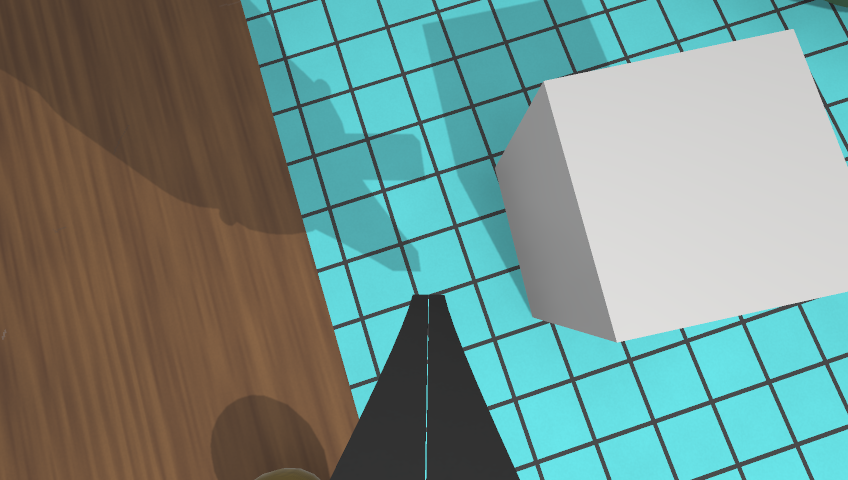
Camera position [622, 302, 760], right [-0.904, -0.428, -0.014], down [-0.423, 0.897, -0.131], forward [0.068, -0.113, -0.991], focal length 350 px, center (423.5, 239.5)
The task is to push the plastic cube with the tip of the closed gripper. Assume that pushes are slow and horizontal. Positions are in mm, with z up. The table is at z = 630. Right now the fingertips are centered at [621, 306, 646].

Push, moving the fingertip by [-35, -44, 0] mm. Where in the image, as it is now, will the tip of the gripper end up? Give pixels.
[580, 224]

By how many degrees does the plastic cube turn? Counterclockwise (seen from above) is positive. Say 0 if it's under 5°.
0

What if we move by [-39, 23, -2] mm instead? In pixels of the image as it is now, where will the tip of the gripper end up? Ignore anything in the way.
[509, 423]

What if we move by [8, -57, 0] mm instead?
[477, 138]
